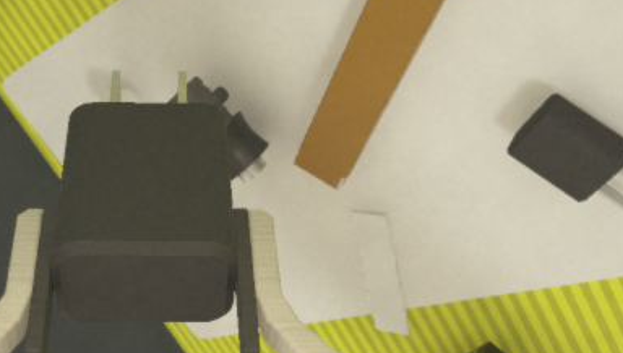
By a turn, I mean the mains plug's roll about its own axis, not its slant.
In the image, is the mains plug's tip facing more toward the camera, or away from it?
Away

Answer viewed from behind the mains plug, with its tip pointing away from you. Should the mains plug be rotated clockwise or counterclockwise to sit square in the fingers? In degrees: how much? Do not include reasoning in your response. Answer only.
0°
